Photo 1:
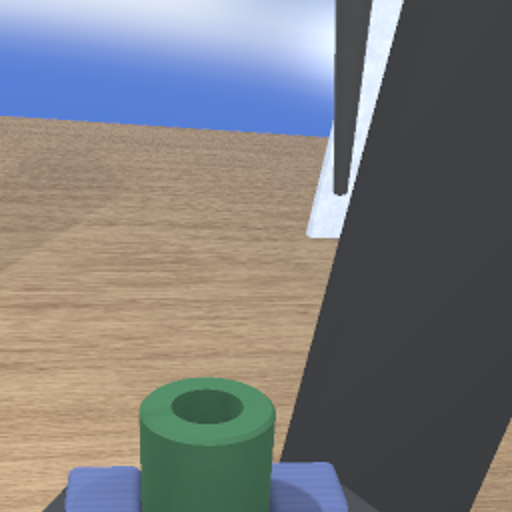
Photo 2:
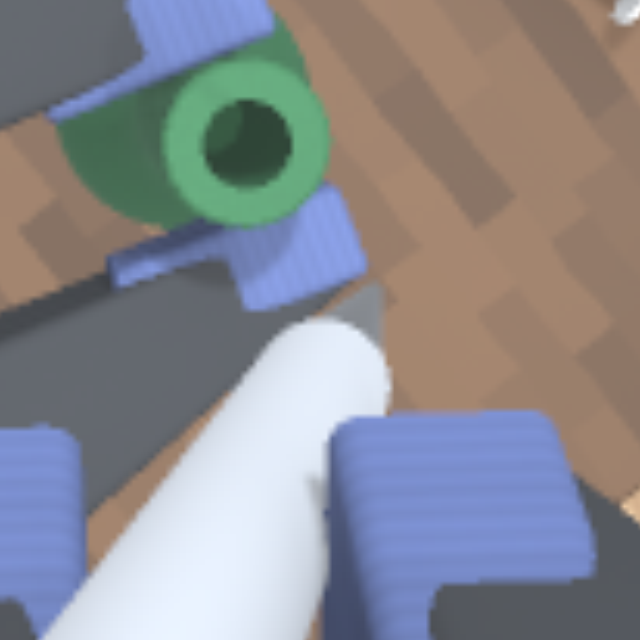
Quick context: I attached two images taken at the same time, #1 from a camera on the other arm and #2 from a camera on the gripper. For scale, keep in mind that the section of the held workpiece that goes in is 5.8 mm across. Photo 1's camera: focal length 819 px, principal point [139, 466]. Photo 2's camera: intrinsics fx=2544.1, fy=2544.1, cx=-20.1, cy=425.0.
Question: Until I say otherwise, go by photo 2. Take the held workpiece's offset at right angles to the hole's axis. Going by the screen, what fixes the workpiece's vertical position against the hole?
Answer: Bring it higher
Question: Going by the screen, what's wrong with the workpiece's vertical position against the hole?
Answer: It's low
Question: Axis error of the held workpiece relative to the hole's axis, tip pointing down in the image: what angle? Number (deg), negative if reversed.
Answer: 0.3
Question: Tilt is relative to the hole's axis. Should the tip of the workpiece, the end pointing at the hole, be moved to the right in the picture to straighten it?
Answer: No
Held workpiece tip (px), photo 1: [340, 192]
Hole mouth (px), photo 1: [207, 406]
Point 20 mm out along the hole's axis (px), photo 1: [212, 185]
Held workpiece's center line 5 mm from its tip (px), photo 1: [344, 132]
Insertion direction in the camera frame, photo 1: [0.02, 0.84, 0.55]
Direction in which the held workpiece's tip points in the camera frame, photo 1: [0.10, 0.73, 0.68]
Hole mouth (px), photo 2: [247, 144]
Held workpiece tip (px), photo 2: [374, 290]
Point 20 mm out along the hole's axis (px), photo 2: [272, 161]
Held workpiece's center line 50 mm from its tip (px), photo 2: [316, 396]
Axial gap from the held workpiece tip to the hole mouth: 18.3 mm
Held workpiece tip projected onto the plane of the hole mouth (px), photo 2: [341, 263]
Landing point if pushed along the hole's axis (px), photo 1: [319, 387]
